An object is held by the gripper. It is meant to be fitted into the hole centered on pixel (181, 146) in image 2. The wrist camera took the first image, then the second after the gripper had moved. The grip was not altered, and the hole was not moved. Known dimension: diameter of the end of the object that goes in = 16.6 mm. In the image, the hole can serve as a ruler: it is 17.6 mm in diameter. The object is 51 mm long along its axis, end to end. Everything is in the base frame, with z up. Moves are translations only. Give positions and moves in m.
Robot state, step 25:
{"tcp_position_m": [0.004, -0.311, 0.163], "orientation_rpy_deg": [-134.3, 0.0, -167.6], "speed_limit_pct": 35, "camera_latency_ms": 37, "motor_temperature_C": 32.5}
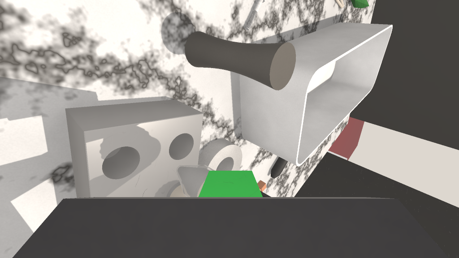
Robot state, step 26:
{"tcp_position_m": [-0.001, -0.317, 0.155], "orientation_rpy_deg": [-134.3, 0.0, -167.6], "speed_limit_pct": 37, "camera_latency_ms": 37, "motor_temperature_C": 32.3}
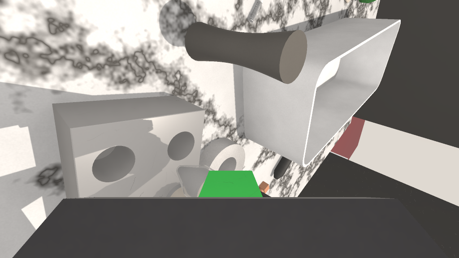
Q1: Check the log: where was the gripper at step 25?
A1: [0.004, -0.311, 0.163]

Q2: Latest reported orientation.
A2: [-134.3, 0.0, -167.6]

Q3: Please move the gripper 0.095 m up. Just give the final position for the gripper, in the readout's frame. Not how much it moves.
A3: [-0.001, -0.317, 0.250]
